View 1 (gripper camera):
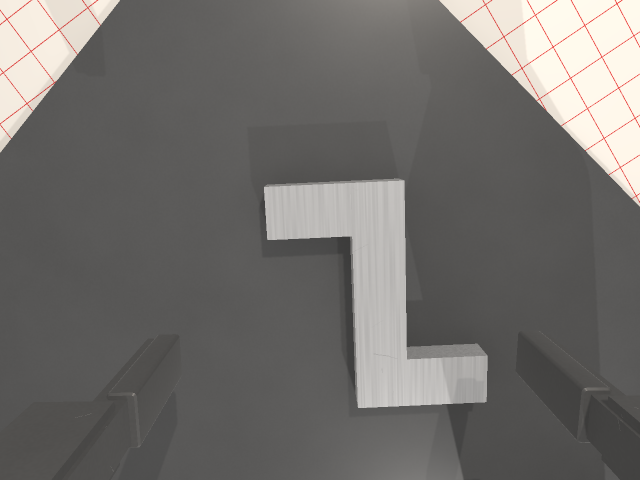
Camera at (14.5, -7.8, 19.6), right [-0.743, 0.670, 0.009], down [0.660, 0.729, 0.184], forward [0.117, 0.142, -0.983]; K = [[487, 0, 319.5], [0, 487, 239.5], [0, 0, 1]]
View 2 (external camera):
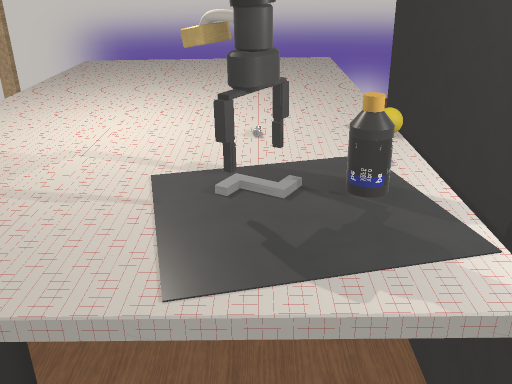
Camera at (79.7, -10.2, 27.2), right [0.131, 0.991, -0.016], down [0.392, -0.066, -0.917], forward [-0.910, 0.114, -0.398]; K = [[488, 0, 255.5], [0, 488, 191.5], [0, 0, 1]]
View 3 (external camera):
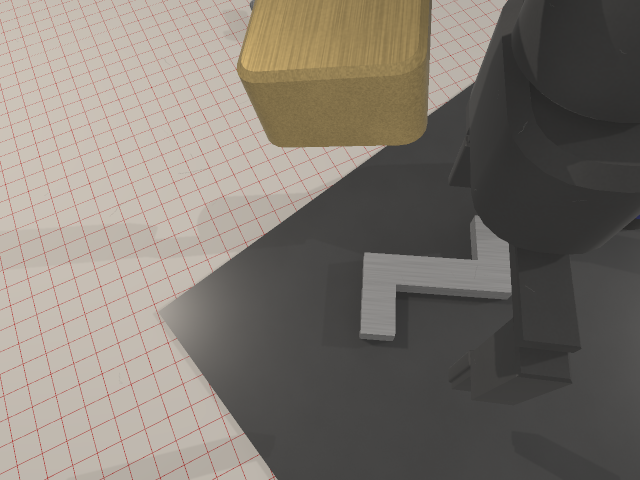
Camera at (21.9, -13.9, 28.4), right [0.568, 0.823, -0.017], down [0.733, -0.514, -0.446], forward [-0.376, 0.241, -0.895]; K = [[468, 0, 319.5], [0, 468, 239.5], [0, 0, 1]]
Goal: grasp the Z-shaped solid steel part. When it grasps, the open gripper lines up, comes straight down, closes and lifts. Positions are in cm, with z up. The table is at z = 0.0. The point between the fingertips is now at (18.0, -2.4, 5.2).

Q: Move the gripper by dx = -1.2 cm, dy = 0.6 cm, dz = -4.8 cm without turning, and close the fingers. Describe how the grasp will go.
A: It's held firmly, and lifts cleanly.

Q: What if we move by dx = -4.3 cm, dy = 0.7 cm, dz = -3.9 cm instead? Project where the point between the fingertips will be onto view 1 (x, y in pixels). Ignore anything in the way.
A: (439, 252)

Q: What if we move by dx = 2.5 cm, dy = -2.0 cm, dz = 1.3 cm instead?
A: (241, 379)

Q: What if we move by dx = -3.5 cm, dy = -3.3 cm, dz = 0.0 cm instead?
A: (365, 199)

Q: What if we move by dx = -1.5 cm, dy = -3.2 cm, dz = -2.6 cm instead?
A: (316, 231)
